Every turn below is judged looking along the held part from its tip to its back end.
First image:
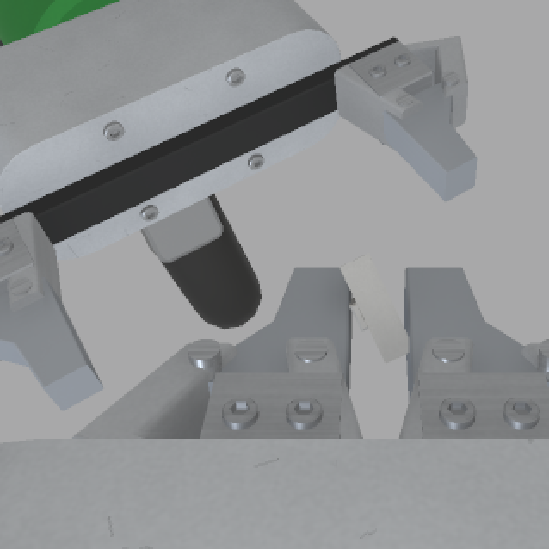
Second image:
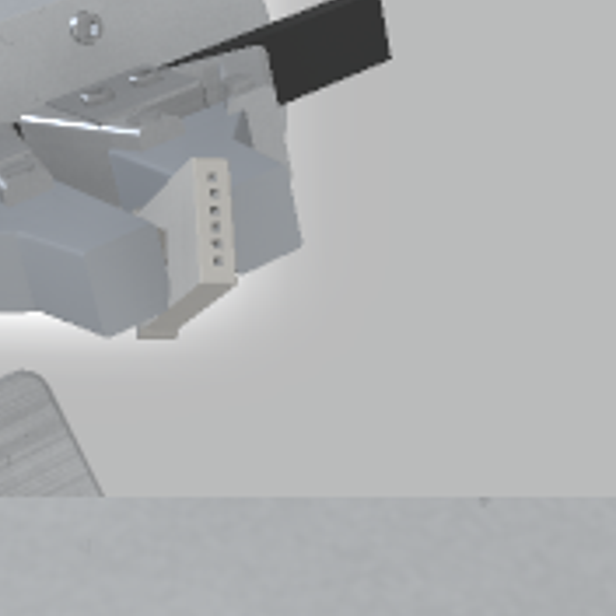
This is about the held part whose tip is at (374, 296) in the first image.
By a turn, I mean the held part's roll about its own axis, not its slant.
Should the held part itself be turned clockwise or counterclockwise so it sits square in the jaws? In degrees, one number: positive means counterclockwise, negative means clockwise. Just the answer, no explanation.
+25

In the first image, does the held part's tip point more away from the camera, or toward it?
away

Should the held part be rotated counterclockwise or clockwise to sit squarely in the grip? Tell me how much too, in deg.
25° counterclockwise

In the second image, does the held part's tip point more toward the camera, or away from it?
toward
